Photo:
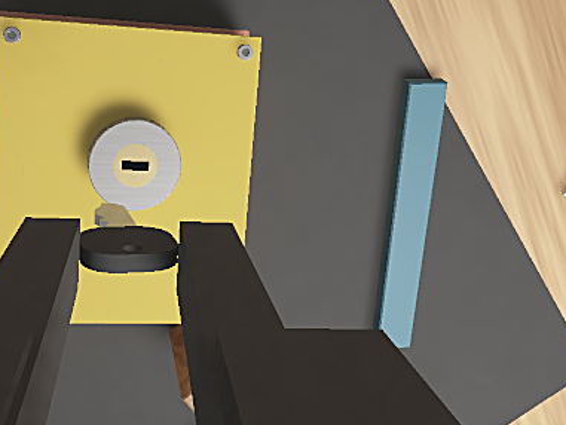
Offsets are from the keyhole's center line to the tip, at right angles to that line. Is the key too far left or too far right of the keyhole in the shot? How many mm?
Left, 10.9 mm
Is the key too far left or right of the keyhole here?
left
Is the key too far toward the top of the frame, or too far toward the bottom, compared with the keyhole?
Too far toward the bottom
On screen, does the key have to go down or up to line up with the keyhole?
Up
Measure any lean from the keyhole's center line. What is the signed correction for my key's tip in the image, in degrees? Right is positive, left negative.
5°
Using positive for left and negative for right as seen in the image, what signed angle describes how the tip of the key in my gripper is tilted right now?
5°
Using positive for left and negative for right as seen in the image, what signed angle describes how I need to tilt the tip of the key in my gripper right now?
-5°
